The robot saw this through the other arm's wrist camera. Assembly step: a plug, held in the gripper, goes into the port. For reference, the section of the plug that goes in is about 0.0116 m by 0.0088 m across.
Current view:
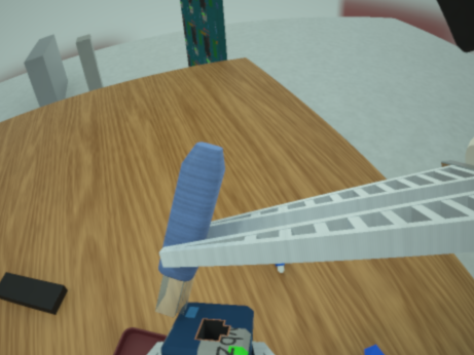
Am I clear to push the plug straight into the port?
Not yet. Tilt the plug's rear end 15 degrees left and 7 degrees away from the camera, pivoting on its tip. Move the plug 13.2 mm right and 10.3 mm toward the camera. Then guide it straight in.
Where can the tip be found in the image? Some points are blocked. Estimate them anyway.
(169, 306)
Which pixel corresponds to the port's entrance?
(210, 329)
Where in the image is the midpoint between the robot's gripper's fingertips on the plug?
(172, 246)
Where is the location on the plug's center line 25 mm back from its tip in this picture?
(185, 241)
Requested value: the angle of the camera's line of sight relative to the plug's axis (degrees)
55
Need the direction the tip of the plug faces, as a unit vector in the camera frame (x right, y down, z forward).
[-0.25, 0.89, 0.38]
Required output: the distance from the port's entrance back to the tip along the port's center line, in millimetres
3.7
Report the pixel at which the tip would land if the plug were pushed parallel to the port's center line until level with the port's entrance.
(170, 315)
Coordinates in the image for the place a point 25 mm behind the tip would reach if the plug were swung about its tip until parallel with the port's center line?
(164, 236)
